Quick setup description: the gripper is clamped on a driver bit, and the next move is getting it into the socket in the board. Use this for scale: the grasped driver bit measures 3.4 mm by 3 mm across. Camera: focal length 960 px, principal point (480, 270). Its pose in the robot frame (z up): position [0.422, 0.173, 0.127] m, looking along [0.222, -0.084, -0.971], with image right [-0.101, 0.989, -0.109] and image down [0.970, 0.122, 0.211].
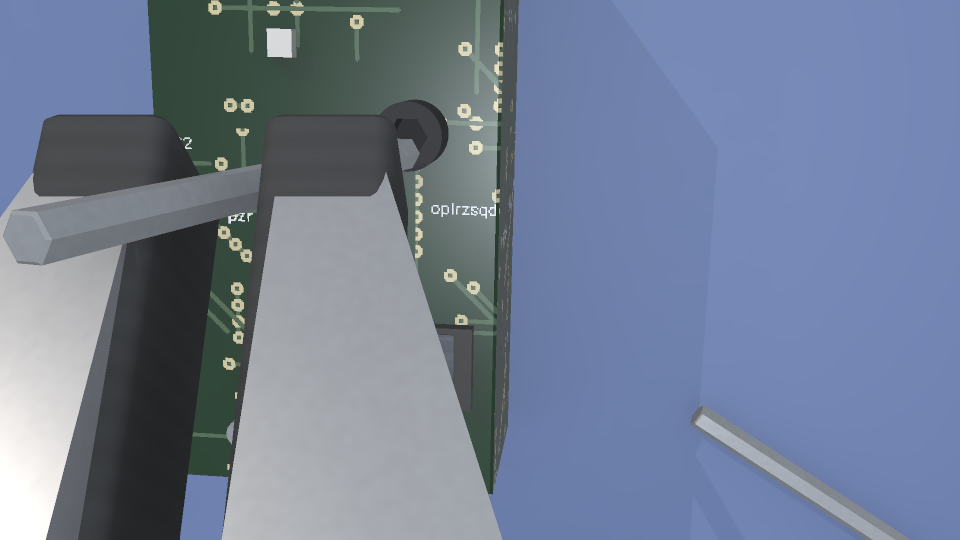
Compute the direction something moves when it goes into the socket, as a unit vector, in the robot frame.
[0.00, 0.00, -1.00]

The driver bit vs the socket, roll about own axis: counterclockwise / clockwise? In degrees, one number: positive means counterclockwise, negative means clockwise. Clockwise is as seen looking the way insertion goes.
+1

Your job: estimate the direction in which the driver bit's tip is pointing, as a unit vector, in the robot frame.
[-0.03, 0.23, -0.97]

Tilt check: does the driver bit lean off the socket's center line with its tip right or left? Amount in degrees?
right, 13 degrees

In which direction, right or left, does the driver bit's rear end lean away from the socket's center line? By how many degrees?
left, 13 degrees

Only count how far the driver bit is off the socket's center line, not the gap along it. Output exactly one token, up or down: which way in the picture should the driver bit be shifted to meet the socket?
up

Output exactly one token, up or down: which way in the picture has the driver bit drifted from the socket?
down

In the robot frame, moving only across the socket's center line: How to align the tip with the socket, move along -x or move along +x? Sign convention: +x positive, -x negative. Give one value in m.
-0.002

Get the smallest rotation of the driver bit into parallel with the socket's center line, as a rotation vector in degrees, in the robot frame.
[-13, -1, 0]

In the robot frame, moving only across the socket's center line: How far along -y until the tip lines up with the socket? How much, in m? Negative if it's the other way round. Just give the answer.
0.000

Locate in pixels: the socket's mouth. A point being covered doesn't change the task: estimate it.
(407, 136)

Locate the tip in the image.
(405, 153)

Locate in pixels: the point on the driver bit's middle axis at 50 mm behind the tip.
(37, 235)

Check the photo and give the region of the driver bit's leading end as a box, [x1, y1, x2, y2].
[391, 138, 419, 167]

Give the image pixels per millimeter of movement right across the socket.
9.4

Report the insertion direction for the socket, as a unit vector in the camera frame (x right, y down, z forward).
[0.11, -0.21, 0.97]

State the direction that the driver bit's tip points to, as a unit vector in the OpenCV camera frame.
[0.33, -0.20, 0.92]

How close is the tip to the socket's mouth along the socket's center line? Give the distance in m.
Hard to tell from nearly end-on: probably 0.000 to 0.011 m. A side view would settle it.

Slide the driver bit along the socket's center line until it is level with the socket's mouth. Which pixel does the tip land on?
(408, 151)
